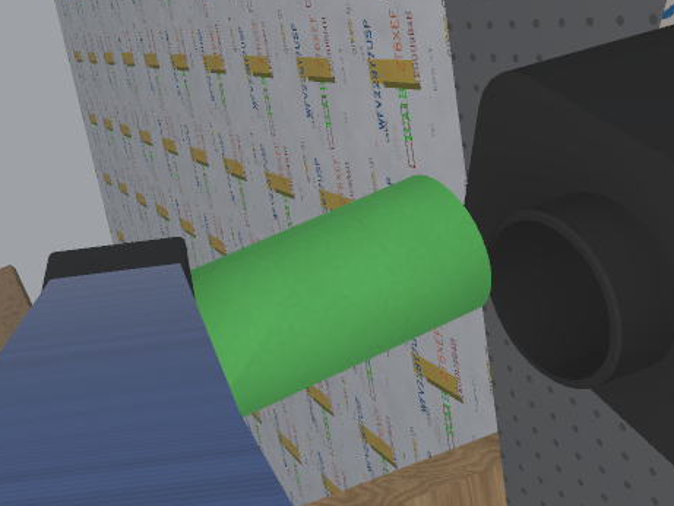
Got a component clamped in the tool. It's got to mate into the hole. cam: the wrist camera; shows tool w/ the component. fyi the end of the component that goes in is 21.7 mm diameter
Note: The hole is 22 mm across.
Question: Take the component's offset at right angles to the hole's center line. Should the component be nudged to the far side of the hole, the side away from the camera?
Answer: No
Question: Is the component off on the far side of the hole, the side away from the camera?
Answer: Yes
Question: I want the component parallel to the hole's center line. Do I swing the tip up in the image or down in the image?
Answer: Down
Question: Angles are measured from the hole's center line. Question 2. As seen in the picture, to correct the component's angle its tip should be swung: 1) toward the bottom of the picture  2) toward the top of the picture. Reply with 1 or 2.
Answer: 1
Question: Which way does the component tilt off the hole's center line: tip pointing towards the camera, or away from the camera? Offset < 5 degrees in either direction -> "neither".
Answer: neither
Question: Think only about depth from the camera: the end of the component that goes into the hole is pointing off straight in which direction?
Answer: Toward the camera
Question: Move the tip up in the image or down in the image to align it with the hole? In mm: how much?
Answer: 12.0 mm down
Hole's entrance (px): (545, 299)
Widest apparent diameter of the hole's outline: 172 px
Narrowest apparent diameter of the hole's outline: 102 px
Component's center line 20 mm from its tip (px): (324, 295)
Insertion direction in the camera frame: [0.94, -0.28, 0.21]
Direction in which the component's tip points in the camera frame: [0.91, -0.37, 0.17]
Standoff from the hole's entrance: 3.2 mm
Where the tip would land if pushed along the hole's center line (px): (460, 236)
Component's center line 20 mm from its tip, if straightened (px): (321, 281)
